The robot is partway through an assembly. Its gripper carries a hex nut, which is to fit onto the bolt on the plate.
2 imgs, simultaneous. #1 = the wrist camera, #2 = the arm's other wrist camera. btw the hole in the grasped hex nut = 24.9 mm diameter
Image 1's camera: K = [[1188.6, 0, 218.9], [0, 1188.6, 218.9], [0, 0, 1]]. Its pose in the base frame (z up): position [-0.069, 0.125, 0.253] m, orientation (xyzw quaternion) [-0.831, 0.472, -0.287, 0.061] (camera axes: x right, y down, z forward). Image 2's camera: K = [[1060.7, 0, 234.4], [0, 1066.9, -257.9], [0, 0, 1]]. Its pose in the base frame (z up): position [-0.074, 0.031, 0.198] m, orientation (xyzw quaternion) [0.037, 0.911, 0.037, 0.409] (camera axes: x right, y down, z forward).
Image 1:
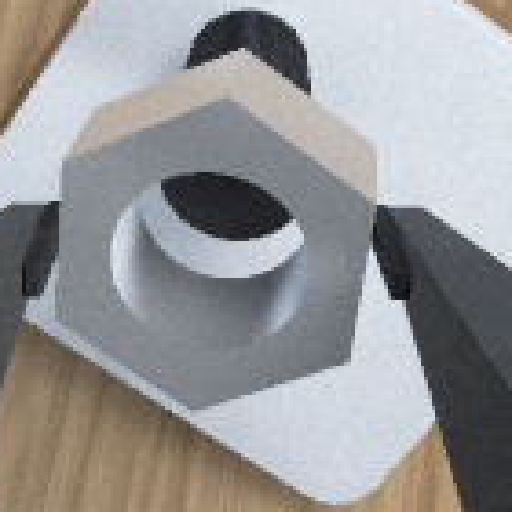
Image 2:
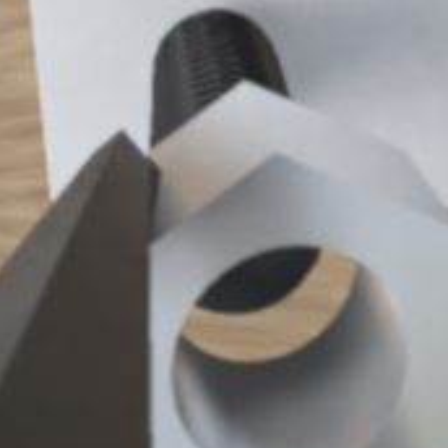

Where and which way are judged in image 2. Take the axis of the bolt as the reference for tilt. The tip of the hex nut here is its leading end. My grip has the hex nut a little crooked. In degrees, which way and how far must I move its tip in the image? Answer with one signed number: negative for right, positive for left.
-5°
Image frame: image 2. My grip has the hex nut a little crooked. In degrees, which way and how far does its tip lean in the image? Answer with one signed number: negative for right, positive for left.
5°
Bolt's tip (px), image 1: (237, 169)
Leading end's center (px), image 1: (226, 199)
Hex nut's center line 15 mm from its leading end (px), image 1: (214, 245)
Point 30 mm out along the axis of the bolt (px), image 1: (229, 248)
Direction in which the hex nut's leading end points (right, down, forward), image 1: [0.11, -0.41, 0.90]
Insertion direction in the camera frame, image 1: [0.05, -0.36, 0.93]
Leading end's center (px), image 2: (257, 260)
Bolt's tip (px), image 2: (236, 230)
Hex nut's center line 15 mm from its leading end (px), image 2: (281, 333)
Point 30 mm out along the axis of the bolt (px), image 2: (254, 376)
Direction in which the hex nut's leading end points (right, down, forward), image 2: [-0.15, -0.04, 0.99]
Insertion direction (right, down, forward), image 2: [-0.06, -0.03, 1.00]
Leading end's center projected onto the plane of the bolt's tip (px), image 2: (252, 228)
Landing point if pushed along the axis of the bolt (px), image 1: (228, 180)
